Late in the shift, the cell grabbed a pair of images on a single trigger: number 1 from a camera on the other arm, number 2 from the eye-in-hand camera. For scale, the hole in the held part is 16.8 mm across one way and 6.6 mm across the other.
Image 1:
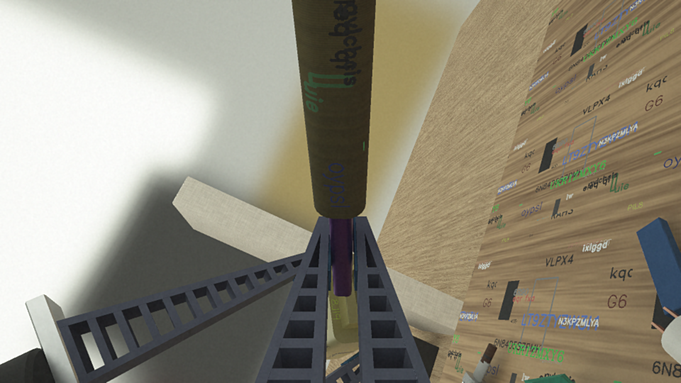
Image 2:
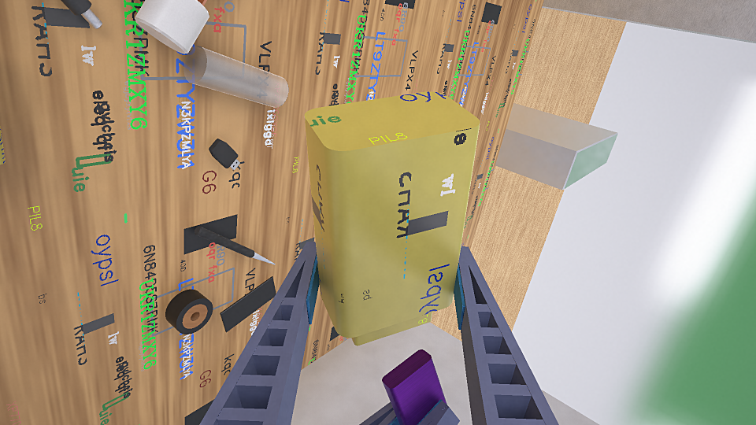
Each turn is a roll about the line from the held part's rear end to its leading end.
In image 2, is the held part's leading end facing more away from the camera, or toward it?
away
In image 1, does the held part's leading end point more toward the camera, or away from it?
toward
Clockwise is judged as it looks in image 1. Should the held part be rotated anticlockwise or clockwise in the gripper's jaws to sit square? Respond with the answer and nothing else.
anticlockwise
